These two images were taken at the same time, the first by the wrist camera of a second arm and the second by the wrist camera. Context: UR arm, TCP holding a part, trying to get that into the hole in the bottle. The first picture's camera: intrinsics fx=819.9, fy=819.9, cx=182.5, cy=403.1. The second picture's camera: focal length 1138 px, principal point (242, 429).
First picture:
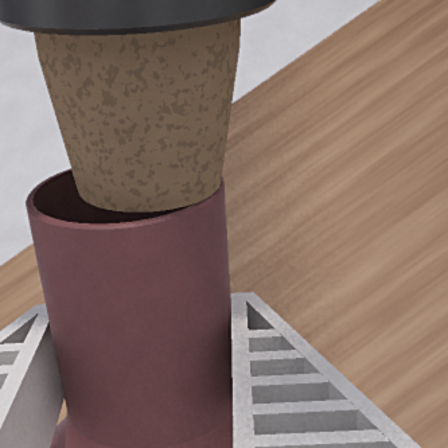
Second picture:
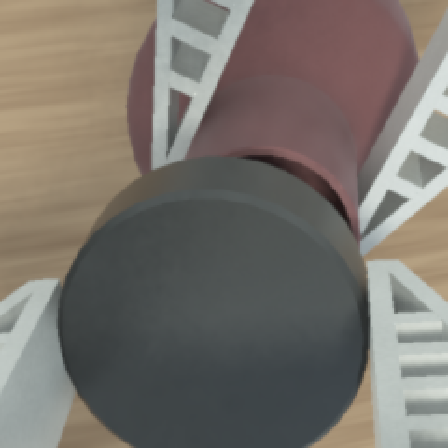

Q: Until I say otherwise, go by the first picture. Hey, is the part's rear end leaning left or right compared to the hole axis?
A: right

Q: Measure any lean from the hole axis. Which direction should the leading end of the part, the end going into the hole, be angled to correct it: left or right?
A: right

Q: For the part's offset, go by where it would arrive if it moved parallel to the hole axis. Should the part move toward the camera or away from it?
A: away

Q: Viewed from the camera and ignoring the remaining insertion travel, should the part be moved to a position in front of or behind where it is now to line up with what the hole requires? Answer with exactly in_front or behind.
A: behind
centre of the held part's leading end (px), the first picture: (149, 184)
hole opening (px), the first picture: (124, 187)
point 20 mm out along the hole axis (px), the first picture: (109, 72)
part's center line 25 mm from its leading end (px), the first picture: (138, 35)
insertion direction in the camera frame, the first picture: [0.08, 0.82, 0.56]
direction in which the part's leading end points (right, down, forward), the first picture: [0.05, 0.81, 0.58]
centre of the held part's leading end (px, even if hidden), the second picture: (239, 230)
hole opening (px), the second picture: (261, 243)
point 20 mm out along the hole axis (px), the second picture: (255, 290)
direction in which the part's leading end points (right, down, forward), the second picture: [0.09, -0.51, 0.86]
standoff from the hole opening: 0.6 mm
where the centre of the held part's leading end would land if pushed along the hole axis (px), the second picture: (239, 228)
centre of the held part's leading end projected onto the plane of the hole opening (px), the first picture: (149, 187)

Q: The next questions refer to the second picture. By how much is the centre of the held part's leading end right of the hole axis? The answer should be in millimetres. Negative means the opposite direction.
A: -4.3

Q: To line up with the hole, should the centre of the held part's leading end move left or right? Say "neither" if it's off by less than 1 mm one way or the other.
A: right
